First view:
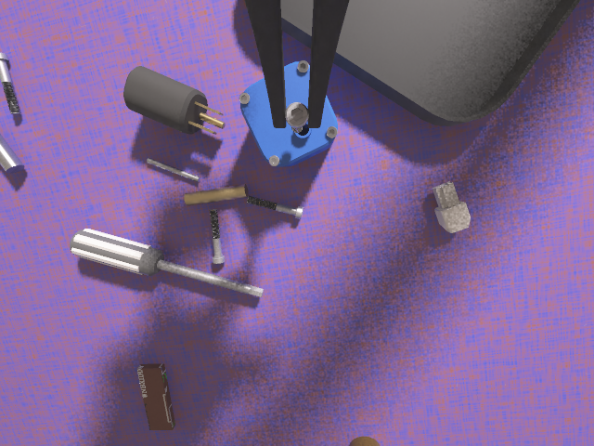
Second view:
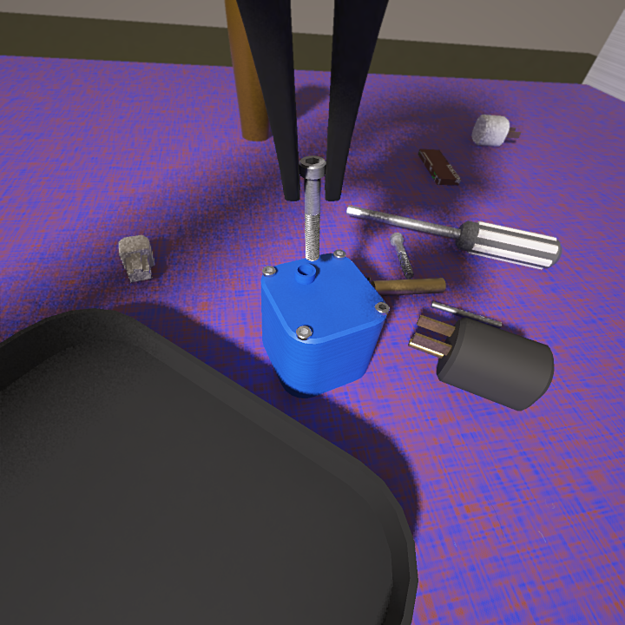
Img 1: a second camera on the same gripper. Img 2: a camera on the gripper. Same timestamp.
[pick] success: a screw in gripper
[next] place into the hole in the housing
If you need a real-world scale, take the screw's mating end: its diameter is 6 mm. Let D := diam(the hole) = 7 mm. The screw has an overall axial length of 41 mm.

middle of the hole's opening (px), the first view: [302, 129]
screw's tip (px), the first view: [297, 127]
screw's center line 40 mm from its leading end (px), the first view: [297, 114]
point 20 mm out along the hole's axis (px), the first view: [299, 124]
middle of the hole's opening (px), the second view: [305, 270]
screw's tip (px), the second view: [312, 256]
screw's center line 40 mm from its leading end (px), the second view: [312, 164]
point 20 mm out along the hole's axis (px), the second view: [309, 232]
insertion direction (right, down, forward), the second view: [-0.09, 0.67, 0.74]
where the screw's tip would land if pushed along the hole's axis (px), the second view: [310, 270]
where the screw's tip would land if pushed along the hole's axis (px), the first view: [298, 128]
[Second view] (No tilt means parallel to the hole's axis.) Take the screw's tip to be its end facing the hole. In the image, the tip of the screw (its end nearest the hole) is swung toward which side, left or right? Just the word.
right
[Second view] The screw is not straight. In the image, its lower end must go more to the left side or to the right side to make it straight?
left
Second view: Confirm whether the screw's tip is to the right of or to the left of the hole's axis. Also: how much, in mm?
right, 2.5 mm
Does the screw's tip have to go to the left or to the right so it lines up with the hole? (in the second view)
left
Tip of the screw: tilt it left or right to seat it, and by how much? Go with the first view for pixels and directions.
Right by 5°
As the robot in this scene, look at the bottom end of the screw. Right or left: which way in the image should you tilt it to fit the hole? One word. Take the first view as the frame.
right
